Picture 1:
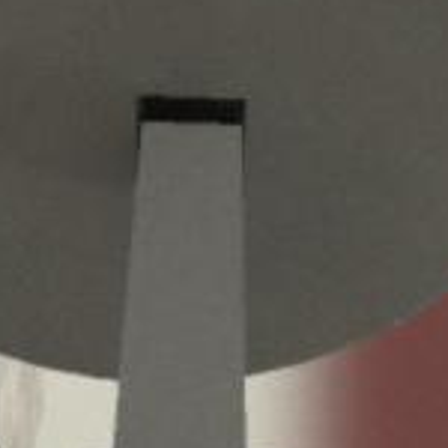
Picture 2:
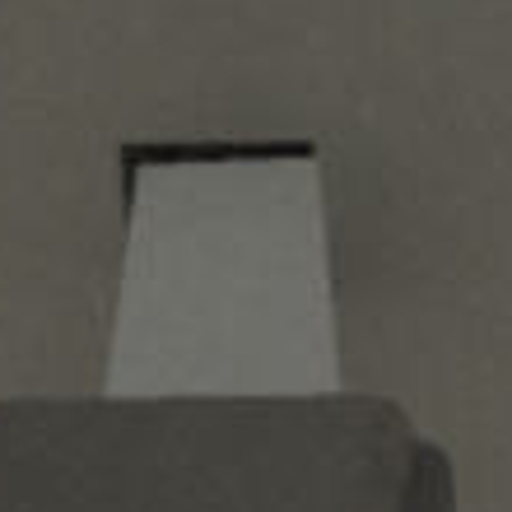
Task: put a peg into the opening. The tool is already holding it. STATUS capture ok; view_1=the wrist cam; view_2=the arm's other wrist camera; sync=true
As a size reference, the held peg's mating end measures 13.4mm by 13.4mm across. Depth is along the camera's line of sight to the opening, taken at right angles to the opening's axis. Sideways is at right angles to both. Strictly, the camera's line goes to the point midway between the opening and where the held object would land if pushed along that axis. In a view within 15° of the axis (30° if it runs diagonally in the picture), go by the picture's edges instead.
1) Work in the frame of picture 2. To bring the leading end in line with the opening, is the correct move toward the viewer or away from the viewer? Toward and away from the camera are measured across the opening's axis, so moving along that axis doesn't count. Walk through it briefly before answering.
Picture 2: leading end at (236, 247), opening at (224, 238)
Picture 1: leading end at (190, 166), opening at (189, 147)
Let g be the gap along the axis, d the offset away from picture 2's camera, and s the offset to the right in picture 2
s ≈ 1.1 mm
In picture 2 it looks 0.2 mm out along the axis: 0.32 g + 0.95 d - 0.01 s = 0.2
In picture 1 it looks 2.5 mm out along the axis: 0.42 g - 0.38 d + 0.82 s = 2.5
Solving: g = 3.1 mm, d = -0.8 mm
=> away
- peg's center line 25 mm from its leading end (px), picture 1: (186, 272)
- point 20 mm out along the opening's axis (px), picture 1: (187, 214)
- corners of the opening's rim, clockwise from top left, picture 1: (136, 96), (245, 99), (239, 196), (135, 193)
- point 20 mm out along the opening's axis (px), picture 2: (190, 323)
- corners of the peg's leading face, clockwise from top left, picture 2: (138, 166), (317, 157), (329, 325), (156, 335)
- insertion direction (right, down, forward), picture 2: [-0.03, -0.45, 0.89]
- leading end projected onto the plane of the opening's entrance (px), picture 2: (240, 235)
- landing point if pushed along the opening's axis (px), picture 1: (190, 156)
